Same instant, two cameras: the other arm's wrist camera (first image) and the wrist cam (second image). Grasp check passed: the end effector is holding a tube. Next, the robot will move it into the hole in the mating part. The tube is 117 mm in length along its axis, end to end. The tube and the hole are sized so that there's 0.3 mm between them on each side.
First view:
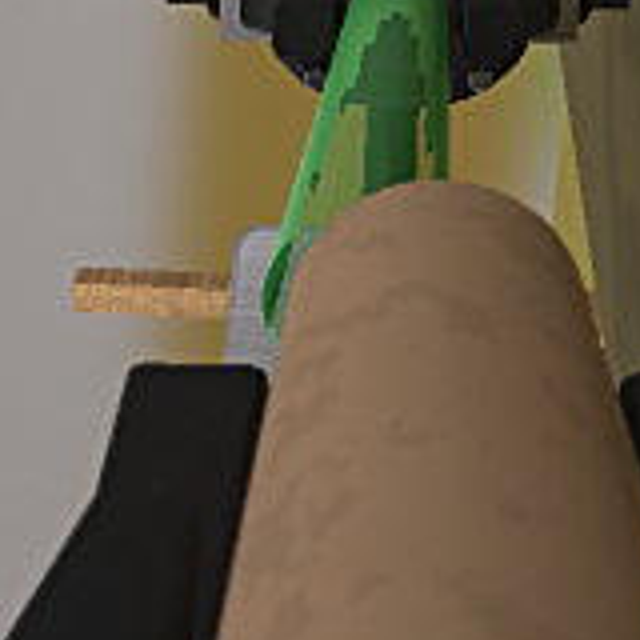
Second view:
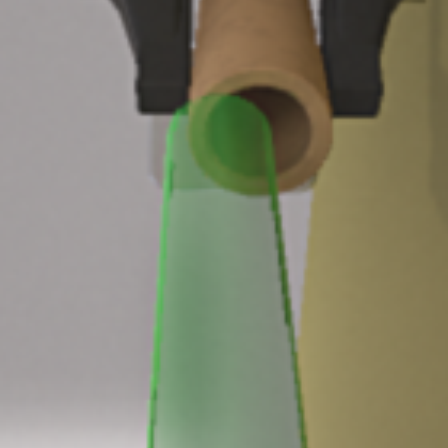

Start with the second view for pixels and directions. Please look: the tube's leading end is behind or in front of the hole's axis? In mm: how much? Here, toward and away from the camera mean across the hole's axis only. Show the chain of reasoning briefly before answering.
Tip at (219, 138), hole at (260, 135)
Gap along the axis ≈ 5.9 mm
Pushed straight in, it lands at (219, 121)
Its miss has a component of 14.4 px toward the viewer
Scale that way ≈ 5.4 px/mm
Offset = 14.4 / 5.4 = 2.7 mm
Answer: 2.7 mm in front

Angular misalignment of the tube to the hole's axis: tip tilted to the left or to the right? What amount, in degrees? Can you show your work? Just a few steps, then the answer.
Tip at (219, 138)
50 mm back along its center line: (224, 342)
If it were straight, that would be at (213, 339)
The difference has a component of 10.5 px to the right
At about 8.46 px/mm, that's 10.5 / 8.46 = 1.2 mm
Its back end leans asin(1.2 / 50) = 1° that way, so its tip points to the left
Answer: 1° left

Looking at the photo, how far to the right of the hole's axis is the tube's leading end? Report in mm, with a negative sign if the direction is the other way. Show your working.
Tip at (219, 138), hole at (260, 135)
Gap along the axis ≈ 5.9 mm
Pushed straight in, it lands at (219, 121)
Its miss has a component of 40.7 px to the left
Scale that way ≈ 6.03 px/mm
Offset = 40.7 / 6.03 = 6.7 mm
Answer: -6.7
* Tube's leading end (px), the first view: (356, 310)
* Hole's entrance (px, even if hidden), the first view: (437, 318)
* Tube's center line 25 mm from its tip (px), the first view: (372, 196)
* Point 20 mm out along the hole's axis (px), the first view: (433, 219)
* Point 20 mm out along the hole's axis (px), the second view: (263, 198)
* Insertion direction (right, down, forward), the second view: [-0.01, -0.57, 0.82]
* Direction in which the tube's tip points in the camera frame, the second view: [-0.03, -0.58, 0.81]
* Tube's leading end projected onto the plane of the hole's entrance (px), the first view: (353, 344)
